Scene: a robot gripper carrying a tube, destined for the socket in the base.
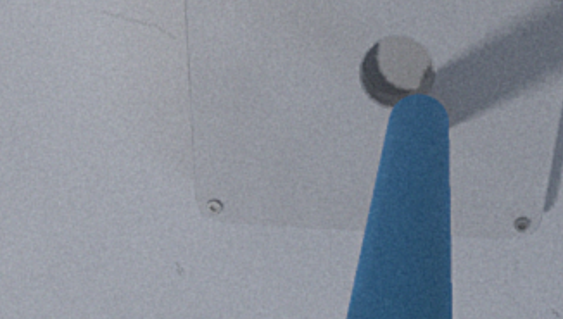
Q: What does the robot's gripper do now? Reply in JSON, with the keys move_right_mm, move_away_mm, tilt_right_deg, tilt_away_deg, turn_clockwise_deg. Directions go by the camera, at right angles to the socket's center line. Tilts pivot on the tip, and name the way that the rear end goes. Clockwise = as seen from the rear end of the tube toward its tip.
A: {"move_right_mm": -4.7, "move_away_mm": -9.9, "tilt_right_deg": 3, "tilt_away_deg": 4, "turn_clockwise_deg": 0}
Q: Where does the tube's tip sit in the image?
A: [418, 124]
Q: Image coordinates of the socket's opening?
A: [396, 73]
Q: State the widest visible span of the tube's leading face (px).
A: 61 px
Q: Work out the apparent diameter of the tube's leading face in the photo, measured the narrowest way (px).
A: 59 px
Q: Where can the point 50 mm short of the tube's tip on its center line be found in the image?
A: [411, 197]
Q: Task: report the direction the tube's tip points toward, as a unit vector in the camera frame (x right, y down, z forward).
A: [0.12, -0.45, 0.88]
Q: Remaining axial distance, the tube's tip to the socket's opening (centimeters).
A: 1.05 cm
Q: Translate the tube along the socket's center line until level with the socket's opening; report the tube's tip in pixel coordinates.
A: [417, 110]
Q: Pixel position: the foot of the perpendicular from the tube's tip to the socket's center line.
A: [397, 86]
